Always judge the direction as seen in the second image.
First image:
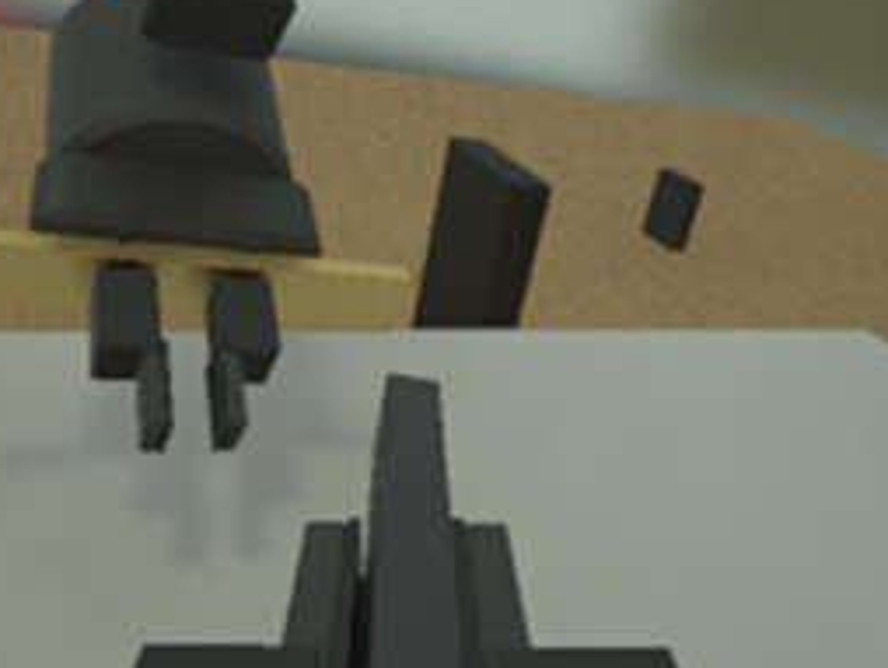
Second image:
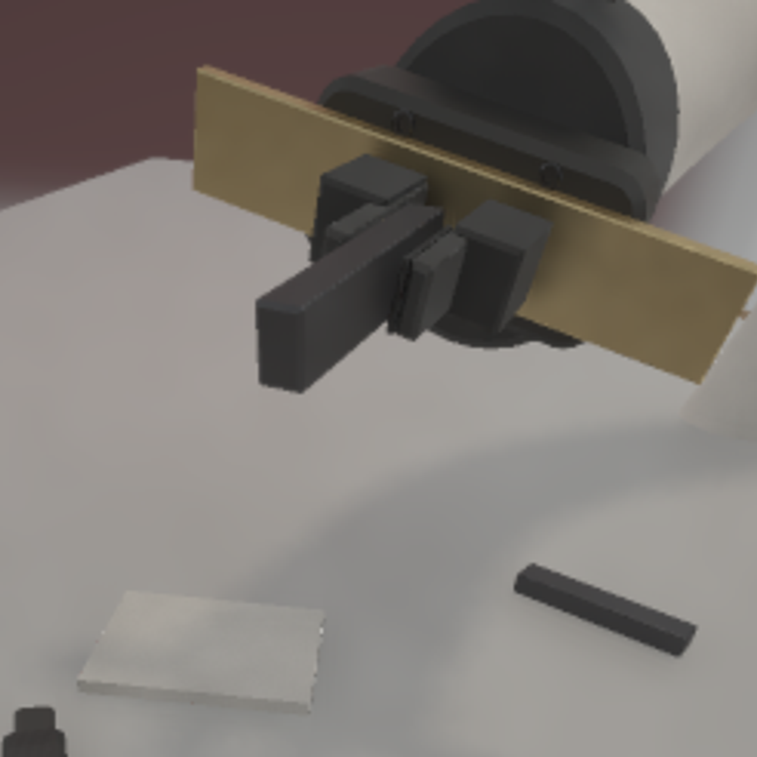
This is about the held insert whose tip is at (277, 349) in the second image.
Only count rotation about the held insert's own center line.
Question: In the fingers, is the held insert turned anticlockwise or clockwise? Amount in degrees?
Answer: Anticlockwise, 10.1 degrees
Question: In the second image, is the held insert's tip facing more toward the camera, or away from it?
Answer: Toward
